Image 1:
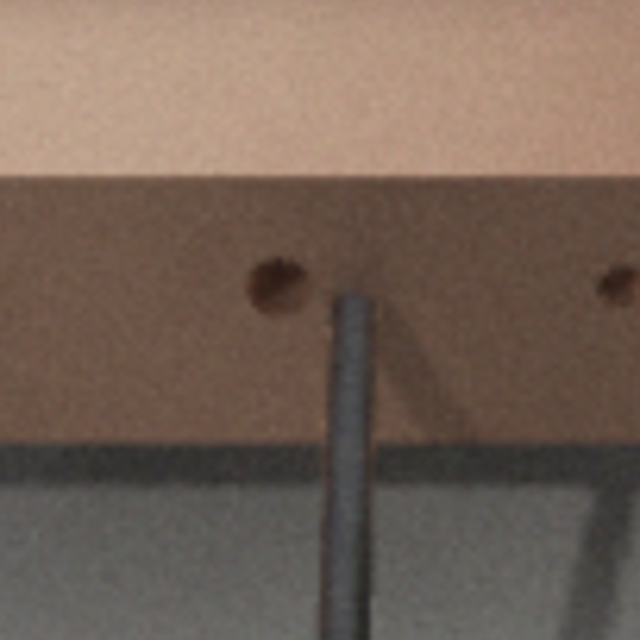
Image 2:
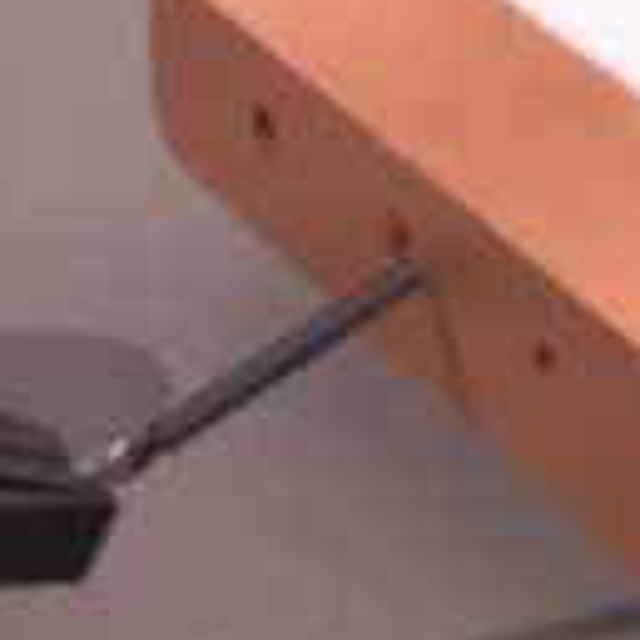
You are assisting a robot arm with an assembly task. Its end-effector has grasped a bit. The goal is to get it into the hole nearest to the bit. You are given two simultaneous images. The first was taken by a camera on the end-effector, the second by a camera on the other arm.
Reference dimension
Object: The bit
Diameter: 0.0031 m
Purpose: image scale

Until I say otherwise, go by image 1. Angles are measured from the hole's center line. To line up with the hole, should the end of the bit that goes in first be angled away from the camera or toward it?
away
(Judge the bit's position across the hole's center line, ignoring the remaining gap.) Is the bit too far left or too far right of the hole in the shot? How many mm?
Right, 5 mm
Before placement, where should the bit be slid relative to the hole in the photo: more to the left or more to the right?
It should be slid more to the left.
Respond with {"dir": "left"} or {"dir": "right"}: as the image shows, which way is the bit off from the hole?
{"dir": "right"}
